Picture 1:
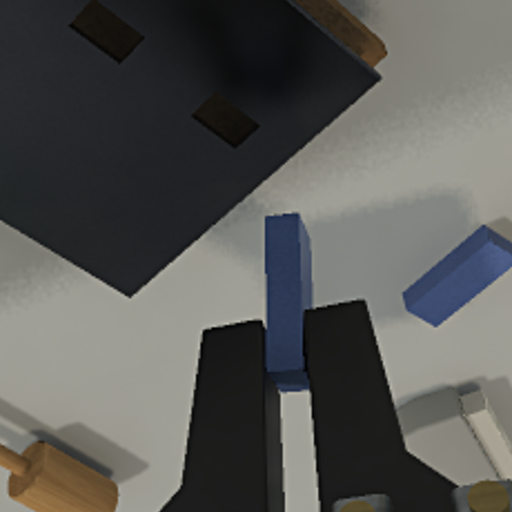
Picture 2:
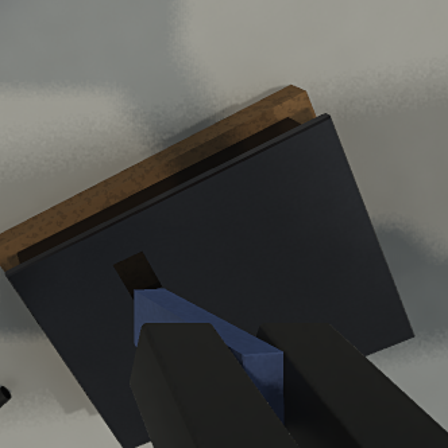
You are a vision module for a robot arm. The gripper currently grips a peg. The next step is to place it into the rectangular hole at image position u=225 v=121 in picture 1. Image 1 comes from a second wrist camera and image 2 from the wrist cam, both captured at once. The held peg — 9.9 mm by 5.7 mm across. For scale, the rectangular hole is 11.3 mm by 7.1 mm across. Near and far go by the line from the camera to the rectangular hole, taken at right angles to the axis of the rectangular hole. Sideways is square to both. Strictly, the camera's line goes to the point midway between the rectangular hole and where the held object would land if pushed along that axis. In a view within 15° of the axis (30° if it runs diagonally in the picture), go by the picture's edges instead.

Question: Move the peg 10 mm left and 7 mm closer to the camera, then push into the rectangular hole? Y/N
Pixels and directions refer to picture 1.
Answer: No. Swing the peg's back end 3.3° right and 21.5° closer to the camera, pivoting on its leading end. Roll it 32.3° counterclockwise, as seen from its back end. Then make that move, and push it straight in.
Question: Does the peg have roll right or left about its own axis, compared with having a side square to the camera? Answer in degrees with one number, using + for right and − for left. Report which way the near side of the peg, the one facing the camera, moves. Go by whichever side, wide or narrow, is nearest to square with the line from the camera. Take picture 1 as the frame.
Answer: -11.7
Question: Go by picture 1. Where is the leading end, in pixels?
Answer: (288, 227)
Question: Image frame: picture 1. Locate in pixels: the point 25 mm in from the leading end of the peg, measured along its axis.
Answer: (291, 370)
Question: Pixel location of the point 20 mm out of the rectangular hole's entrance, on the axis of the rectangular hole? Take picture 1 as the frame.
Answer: (227, 185)
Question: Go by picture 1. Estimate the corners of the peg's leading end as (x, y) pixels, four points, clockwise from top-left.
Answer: (265, 215), (299, 211), (310, 239), (278, 242)
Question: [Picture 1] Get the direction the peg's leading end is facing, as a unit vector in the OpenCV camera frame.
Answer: [0.01, -0.85, 0.53]
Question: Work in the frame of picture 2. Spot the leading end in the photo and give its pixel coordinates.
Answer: (148, 316)
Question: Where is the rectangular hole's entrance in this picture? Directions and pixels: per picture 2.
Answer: (137, 276)
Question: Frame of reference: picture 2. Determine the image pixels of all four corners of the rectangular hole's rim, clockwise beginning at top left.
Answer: (112, 265), (142, 250), (162, 286), (133, 300)
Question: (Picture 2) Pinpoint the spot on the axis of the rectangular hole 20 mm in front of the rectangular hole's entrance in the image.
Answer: (177, 340)
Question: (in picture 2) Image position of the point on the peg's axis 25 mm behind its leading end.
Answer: (253, 384)
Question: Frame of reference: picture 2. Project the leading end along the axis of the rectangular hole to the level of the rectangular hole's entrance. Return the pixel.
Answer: (106, 242)
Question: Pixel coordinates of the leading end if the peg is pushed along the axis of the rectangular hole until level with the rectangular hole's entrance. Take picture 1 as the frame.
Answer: (279, 148)
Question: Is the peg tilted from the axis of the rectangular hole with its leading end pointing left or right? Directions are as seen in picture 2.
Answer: left
